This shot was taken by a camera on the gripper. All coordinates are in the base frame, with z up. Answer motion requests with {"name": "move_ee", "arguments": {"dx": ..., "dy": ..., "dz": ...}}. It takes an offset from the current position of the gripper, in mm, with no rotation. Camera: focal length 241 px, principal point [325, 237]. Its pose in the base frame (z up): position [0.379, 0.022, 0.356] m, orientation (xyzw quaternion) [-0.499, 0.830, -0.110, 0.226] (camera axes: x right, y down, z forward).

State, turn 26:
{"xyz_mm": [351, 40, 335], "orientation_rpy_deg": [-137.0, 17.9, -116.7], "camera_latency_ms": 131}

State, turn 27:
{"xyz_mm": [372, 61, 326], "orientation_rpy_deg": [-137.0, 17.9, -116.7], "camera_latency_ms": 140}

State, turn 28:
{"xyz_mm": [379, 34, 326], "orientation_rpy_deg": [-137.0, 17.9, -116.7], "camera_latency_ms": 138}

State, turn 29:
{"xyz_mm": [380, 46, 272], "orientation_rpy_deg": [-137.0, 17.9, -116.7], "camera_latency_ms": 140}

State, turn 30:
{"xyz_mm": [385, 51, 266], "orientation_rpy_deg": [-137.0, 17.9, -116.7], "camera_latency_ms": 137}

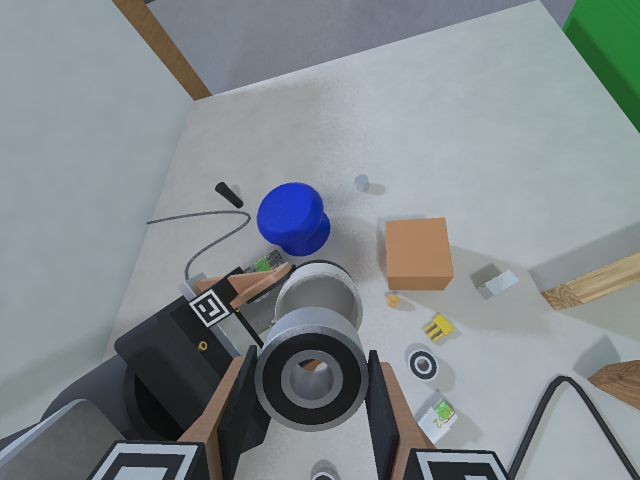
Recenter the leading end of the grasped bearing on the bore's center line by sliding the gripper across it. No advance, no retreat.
{"name": "move_ee", "arguments": {"dx": 2, "dy": -4, "dz": 2}}
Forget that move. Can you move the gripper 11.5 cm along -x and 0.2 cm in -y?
{"name": "move_ee", "arguments": {"dx": -115, "dy": -2, "dz": 0}}
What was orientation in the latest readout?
[-137.0, 17.9, -116.7]
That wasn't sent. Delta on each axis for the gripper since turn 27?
[13, -10, -60]
